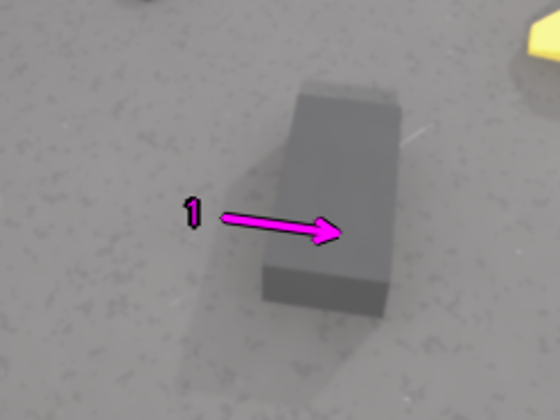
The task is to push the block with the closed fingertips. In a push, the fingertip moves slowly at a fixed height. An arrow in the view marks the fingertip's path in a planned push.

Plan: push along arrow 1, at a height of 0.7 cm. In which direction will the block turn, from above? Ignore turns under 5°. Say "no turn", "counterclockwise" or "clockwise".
counterclockwise
